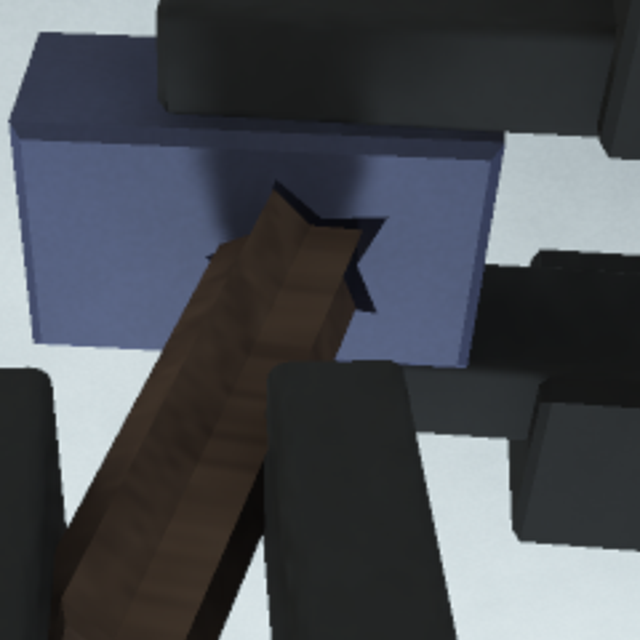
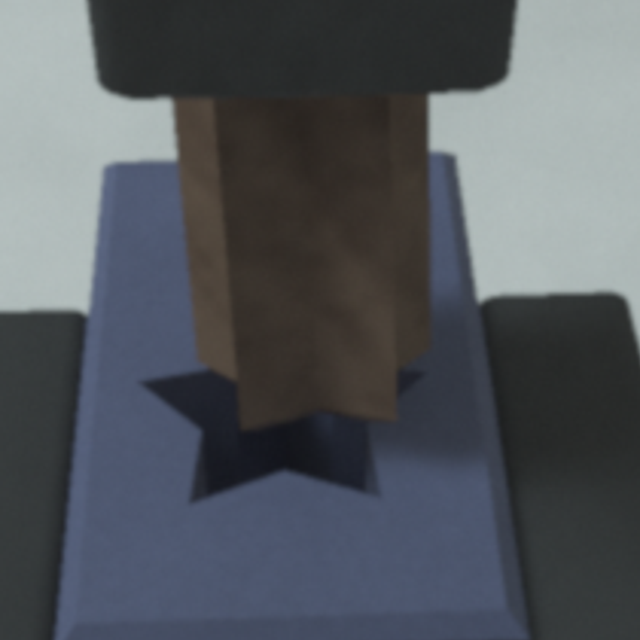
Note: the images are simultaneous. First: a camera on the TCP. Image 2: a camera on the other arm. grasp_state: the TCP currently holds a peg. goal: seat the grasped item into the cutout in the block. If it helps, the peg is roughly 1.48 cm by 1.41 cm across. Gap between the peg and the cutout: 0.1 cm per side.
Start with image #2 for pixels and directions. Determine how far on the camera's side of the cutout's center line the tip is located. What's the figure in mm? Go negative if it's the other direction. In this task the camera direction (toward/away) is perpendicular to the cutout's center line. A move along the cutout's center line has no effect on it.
0

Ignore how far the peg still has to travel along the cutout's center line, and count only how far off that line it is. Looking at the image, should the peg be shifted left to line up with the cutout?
Yes

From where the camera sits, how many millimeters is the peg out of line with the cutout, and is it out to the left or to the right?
2 mm, to the right

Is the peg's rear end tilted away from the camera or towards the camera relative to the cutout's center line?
away

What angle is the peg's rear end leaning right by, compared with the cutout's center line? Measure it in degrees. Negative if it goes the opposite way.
-1

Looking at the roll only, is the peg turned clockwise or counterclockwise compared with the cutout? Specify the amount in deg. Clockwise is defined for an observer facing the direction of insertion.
0°
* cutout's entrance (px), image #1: (302, 262)
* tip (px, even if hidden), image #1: (298, 253)
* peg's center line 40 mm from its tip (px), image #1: (160, 544)
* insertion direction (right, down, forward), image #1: [0.10, -0.73, 0.67]
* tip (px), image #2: (316, 385)
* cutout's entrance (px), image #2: (283, 409)
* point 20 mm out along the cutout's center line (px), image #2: (271, 140)
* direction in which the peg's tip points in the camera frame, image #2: [0.05, 0.83, 0.55]
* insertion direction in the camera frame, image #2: [0.02, 0.69, 0.73]
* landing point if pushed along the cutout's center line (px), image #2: (316, 403)
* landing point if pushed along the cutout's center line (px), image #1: (298, 244)

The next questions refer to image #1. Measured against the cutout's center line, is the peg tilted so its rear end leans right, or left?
left

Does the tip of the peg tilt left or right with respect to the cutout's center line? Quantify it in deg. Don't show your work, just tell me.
right, 13°

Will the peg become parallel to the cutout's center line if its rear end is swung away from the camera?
no

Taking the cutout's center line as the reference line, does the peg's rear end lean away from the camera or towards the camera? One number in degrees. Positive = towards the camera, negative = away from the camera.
-2
